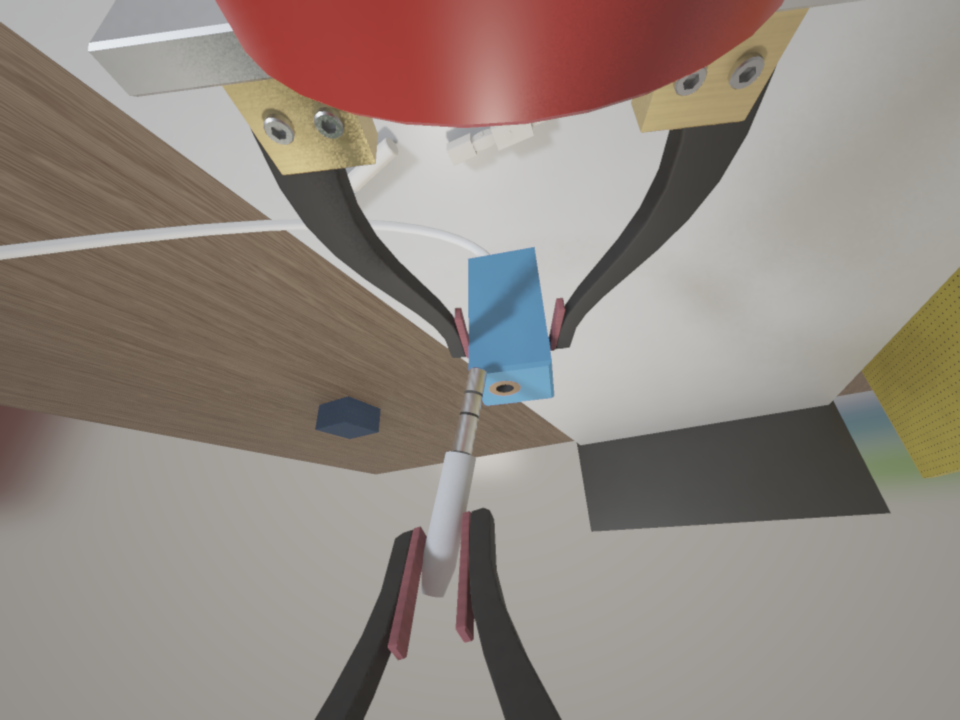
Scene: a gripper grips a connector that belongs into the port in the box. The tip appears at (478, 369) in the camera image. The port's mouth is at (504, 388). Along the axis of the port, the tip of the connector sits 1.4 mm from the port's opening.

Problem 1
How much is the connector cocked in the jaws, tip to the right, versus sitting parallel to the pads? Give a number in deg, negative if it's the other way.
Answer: 25

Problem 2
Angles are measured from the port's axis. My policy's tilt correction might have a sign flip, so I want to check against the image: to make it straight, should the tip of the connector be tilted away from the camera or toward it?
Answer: The tip should be tilted away from the camera.

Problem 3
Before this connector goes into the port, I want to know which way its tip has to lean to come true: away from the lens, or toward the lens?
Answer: Away from the lens

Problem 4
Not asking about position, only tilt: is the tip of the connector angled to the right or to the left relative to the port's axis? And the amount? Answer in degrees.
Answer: 12° right

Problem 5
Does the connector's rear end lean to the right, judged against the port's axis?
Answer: no

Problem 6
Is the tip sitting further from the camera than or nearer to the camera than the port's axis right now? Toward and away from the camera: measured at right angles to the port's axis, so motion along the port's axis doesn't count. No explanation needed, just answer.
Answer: nearer

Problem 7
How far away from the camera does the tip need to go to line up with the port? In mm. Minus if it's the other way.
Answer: 17.7
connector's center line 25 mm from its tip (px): (464, 440)
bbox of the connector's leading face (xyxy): [472, 366, 485, 372]
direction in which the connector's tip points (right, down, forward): [0.18, -0.90, 0.41]
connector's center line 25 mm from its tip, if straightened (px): (480, 438)
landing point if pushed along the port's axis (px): (478, 366)
